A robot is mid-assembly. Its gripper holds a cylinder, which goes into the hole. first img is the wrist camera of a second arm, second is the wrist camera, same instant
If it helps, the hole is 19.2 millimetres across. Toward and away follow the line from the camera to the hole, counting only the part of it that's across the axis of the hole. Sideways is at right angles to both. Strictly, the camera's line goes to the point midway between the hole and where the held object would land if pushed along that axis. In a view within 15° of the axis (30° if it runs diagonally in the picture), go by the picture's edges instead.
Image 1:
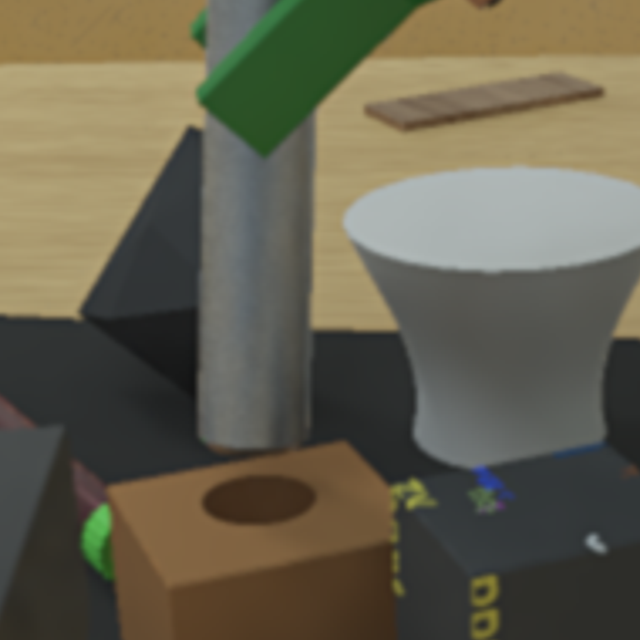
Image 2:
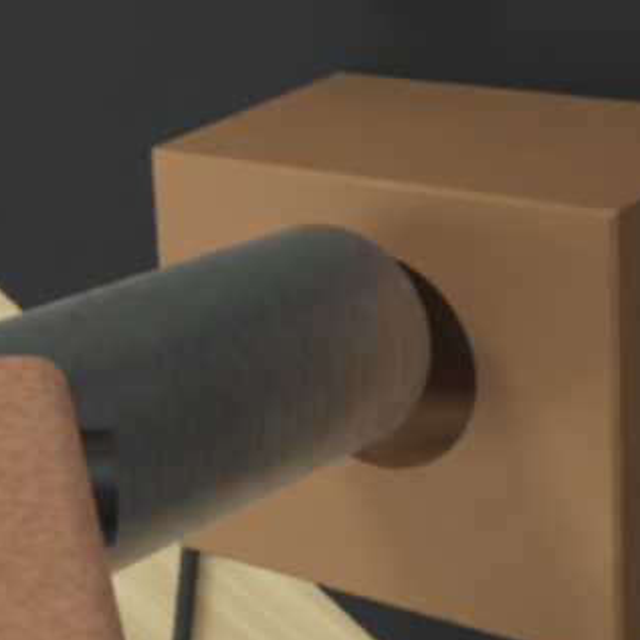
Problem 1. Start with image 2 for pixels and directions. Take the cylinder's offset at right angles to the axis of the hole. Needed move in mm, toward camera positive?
-3.8 mm
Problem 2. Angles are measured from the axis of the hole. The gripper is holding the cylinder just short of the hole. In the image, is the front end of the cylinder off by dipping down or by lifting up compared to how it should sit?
down
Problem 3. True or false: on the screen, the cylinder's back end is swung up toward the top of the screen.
True
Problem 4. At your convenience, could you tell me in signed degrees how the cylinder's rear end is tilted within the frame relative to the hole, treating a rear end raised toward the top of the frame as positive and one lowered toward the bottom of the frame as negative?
+3°
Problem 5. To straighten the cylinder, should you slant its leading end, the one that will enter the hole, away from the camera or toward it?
toward
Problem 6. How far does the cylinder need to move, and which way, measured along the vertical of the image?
3.5 mm toward the bottom
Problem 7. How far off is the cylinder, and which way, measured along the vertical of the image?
3.5 mm toward the top
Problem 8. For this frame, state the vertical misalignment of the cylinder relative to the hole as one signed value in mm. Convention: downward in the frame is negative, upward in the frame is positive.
+3.5 mm
